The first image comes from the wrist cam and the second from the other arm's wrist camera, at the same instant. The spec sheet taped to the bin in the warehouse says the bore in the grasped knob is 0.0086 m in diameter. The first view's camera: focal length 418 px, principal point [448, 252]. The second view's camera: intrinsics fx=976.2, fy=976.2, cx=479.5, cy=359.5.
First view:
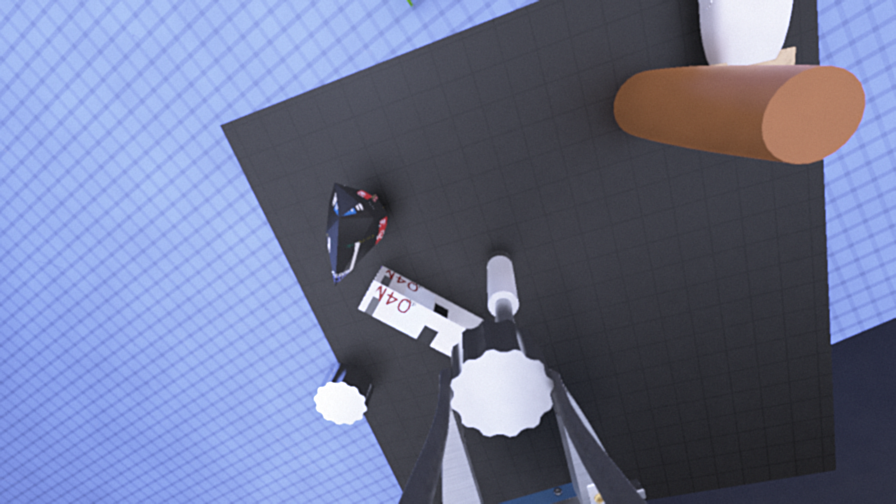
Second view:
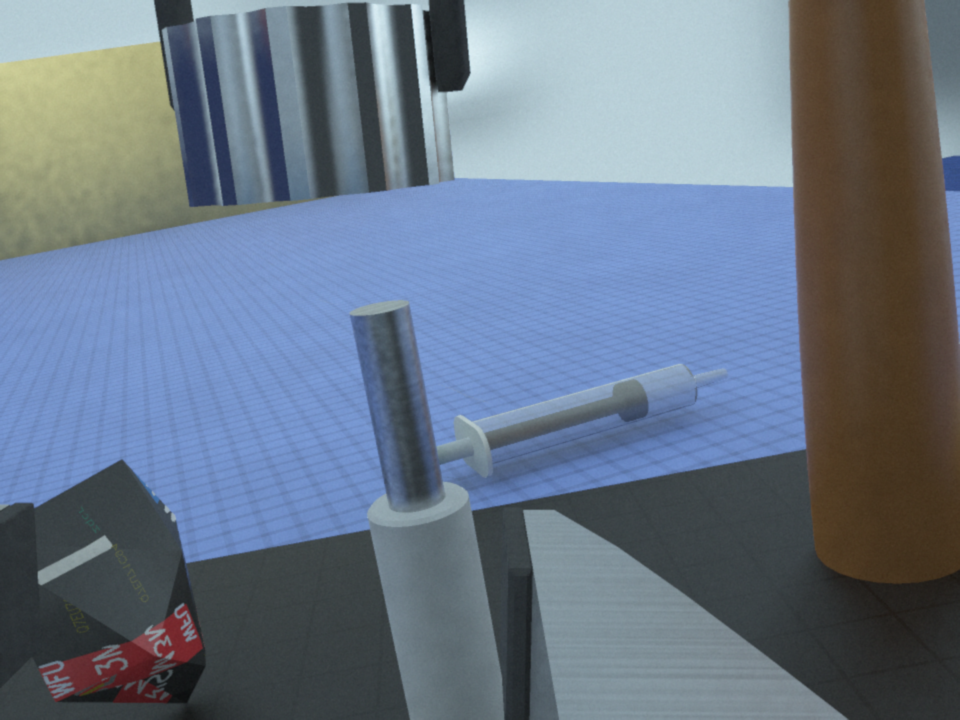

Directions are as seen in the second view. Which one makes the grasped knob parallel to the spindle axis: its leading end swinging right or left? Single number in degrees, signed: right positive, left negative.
4
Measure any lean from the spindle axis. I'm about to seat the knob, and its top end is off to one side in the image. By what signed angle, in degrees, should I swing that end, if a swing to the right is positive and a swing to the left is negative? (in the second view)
-4°
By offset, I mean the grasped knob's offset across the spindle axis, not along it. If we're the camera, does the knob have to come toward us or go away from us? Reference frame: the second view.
toward us
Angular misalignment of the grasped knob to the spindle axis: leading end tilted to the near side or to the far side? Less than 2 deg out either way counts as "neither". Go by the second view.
neither
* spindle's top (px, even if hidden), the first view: [506, 337]
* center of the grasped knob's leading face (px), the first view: [495, 359]
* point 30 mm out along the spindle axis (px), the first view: [510, 383]
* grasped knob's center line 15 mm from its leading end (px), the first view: [499, 383]
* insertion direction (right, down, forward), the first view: [0.08, -0.36, 0.93]
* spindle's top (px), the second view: [379, 307]
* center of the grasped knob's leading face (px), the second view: [323, 192]
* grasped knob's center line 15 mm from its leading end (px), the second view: [309, 75]
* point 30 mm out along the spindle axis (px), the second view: [334, 81]
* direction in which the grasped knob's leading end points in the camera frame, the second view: [0.09, 0.97, 0.22]
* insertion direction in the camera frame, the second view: [0.16, 0.96, 0.25]
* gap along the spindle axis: 16.4 mm
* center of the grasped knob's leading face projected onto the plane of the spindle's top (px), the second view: [347, 310]
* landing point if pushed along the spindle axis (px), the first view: [494, 336]
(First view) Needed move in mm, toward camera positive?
-0.8 mm
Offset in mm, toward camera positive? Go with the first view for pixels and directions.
0.8 mm
